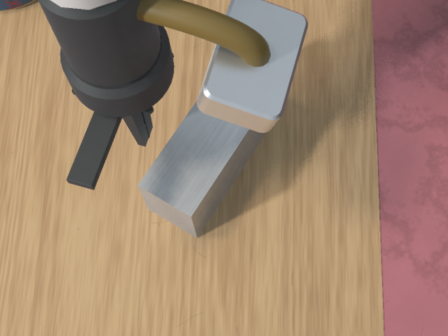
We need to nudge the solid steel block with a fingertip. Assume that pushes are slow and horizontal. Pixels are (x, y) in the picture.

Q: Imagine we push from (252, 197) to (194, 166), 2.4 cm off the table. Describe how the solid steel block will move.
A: It slides, and turns clockwise by about 25° (seen from above).
